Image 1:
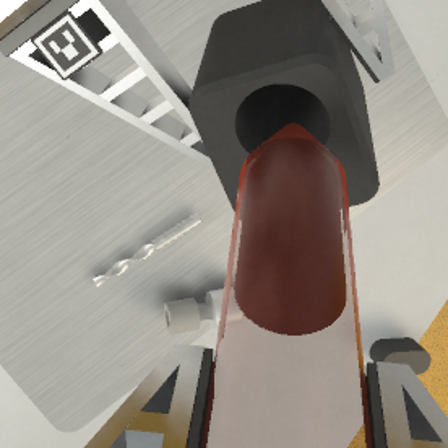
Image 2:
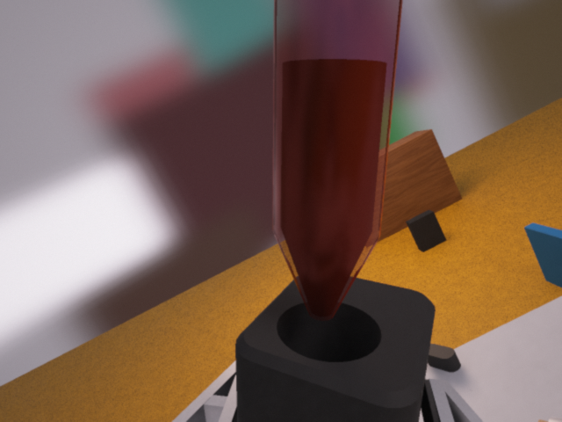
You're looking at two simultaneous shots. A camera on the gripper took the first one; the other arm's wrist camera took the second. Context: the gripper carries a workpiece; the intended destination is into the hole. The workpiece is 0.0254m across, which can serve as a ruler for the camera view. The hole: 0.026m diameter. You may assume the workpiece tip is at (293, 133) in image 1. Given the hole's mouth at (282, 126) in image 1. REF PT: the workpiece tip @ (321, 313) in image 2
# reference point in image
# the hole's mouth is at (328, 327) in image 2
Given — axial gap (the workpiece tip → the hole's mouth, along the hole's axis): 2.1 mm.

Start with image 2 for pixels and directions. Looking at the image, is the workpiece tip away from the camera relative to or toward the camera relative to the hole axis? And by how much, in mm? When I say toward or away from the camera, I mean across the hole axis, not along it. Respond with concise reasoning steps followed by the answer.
Image 2: tip at (321, 313), hole at (328, 327)
Image 1: tip at (293, 133), hole at (282, 126)
Let g be the gap along the axis, d the offset away from image 2's camera, and s the offset to the right in image 2
s ≈ -1.9 mm
In image 2 it looks 3.2 mm out along the axis: 0.83 g + 0.55 d + 0.01 s = 3.2
In image 1 it looks 3.2 mm across the axis (right is positive): 0.63 d - 0.77 s = 3.2
Solving: g = 2.1 mm, d = 2.8 mm
Answer: Away, 2.8 mm

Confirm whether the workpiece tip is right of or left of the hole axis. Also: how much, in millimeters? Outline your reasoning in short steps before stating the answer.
Tip at (321, 313), hole at (328, 327)
Gap along the axis ≈ 2.1 mm
Pushed straight in, it lands at (321, 320)
Its miss has a component of 7.6 px left
Scale that way ≈ 3.96 px/mm
Offset = 7.6 / 3.96 = 1.9 mm
Answer: Left, 1.9 mm
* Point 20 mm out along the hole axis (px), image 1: (279, 167)
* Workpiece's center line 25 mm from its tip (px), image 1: (292, 187)
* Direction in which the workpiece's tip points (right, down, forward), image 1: [0.14, -0.43, 0.89]
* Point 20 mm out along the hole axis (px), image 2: (332, 253)
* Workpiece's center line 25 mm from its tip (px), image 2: (326, 221)
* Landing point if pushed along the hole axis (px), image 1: (293, 129)
